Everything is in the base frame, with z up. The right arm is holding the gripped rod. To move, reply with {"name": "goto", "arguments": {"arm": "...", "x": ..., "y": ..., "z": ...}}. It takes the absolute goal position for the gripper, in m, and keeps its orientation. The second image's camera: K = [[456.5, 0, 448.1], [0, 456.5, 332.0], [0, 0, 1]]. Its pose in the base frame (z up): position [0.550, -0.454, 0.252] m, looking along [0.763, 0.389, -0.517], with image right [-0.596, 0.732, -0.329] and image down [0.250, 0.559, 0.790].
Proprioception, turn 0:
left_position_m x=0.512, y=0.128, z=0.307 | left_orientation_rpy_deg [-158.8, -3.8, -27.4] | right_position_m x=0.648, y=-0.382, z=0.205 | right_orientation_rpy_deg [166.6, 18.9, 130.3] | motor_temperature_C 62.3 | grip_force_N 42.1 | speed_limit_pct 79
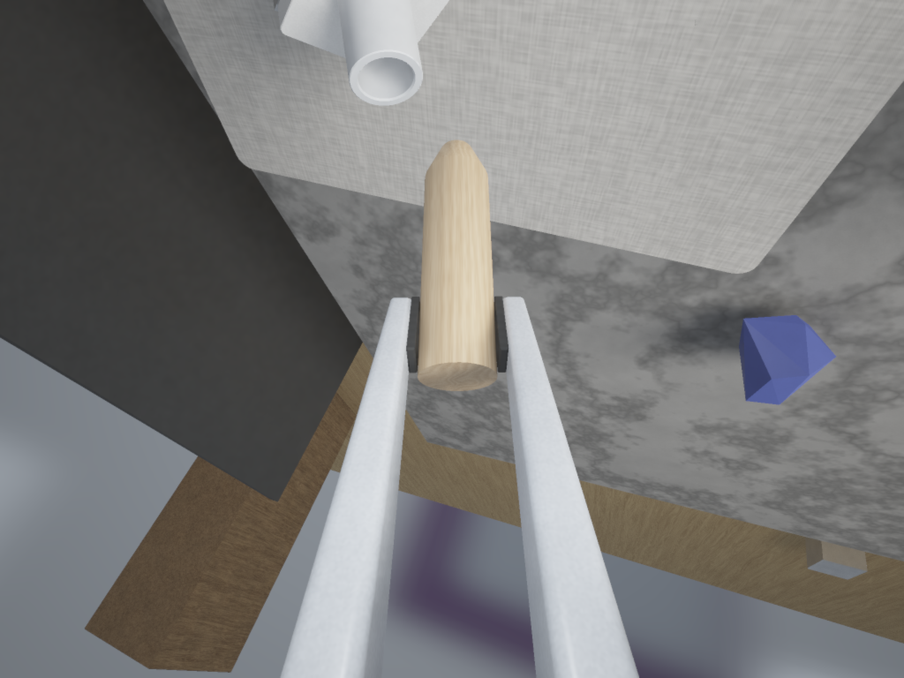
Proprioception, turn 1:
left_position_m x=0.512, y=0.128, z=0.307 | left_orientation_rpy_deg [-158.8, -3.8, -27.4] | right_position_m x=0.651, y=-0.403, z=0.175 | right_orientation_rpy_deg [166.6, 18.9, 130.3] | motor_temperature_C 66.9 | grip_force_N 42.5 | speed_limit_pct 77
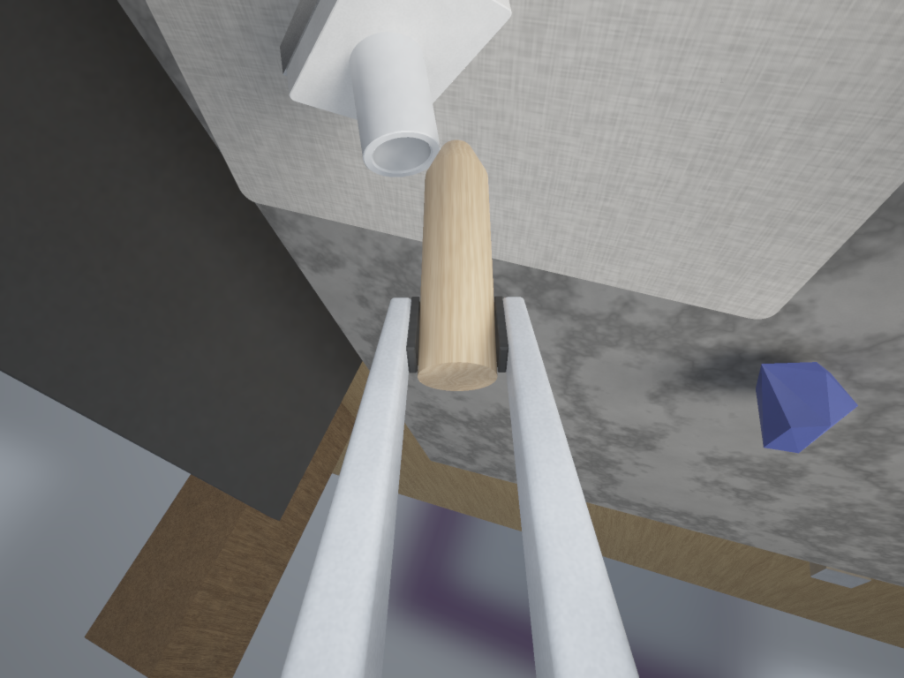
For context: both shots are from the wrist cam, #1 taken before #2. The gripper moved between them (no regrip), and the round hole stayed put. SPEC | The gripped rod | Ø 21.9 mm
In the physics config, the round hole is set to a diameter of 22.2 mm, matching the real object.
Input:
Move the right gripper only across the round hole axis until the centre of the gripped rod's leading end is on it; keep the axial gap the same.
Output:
{"name": "goto", "arguments": {"arm": "right", "x": 0.670, "y": -0.411, "z": 0.181}}
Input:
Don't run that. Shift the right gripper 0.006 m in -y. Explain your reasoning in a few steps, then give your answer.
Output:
Now at x=0.651, y=-0.403, z=0.175
Move by x=0.000, y=-0.006, z=0.000
x: 0.651 + 0.000 = 0.651
y: -0.403 - 0.006 = -0.409
z: 0.175 + 0.000 = 0.175
=> {"name": "goto", "arguments": {"arm": "right", "x": 0.651, "y": -0.409, "z": 0.175}}
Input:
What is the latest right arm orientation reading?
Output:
[166.6, 18.9, 130.3]
